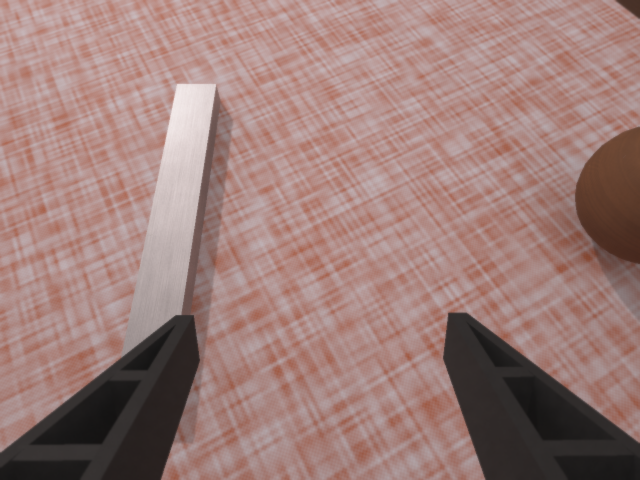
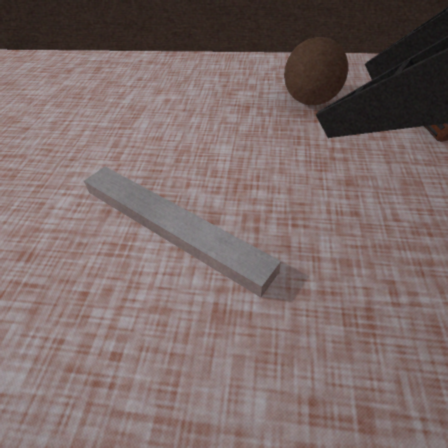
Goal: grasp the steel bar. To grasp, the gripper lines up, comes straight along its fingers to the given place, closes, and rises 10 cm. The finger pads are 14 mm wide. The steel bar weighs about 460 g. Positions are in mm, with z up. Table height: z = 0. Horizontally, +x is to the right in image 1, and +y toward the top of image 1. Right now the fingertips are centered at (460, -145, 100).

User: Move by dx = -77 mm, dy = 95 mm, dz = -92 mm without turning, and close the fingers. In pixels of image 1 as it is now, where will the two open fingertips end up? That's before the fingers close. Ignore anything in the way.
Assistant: (117, 208) and (236, 207)

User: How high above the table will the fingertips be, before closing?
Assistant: 7 mm

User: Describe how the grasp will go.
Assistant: It's held firmly, and lifts cleanly.
